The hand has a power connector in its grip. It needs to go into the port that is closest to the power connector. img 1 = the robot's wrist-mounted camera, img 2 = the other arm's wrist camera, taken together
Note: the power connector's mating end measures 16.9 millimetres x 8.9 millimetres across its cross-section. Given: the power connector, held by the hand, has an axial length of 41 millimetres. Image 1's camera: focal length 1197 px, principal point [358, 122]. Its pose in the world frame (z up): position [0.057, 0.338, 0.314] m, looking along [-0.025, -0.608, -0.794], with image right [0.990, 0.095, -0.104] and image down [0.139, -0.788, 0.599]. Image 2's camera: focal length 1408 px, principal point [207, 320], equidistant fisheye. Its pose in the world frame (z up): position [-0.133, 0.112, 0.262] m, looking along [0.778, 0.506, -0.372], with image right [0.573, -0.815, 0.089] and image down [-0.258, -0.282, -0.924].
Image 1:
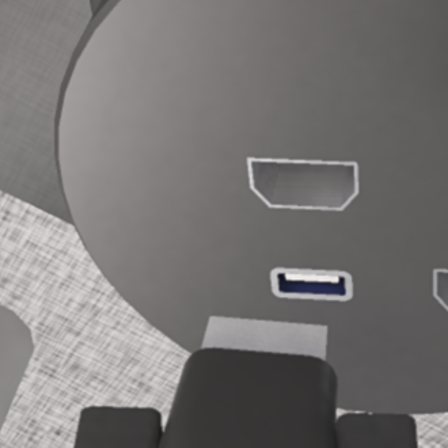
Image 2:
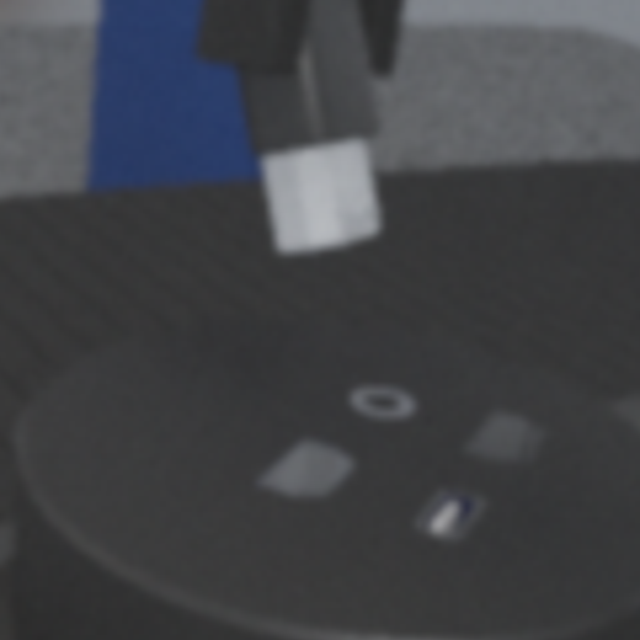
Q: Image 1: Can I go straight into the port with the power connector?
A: Not yet. Tilt the power connector's back end 22° away from the camera, pivoting on its tip. Twist it 6° counterclockwise, as seen from its back end. Shift the power connector 1.1 mm away from the camera. Then guide it straight in.
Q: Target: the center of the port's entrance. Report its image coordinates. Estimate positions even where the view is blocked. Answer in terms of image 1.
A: [303, 184]
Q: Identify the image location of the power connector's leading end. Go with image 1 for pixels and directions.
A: [266, 348]
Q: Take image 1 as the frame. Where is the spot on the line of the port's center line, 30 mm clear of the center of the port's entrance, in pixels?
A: [276, 311]
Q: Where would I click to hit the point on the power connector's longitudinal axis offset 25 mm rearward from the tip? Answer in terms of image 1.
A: [251, 439]
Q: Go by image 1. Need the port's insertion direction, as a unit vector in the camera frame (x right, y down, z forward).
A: [0.10, -0.60, 0.79]
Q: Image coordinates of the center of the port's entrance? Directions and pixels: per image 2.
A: [311, 470]
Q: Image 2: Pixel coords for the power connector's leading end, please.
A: [334, 240]
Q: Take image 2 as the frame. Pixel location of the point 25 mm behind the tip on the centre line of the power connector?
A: [304, 74]
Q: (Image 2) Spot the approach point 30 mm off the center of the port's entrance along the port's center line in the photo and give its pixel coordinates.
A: [334, 294]
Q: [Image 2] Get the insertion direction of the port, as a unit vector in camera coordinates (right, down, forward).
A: [-0.09, 0.92, 0.37]
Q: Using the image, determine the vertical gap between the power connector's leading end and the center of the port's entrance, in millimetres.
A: 38.5 mm
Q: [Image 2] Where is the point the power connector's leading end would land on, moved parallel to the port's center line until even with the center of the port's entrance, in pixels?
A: [305, 468]
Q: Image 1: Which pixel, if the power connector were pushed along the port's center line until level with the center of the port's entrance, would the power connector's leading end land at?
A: [303, 179]
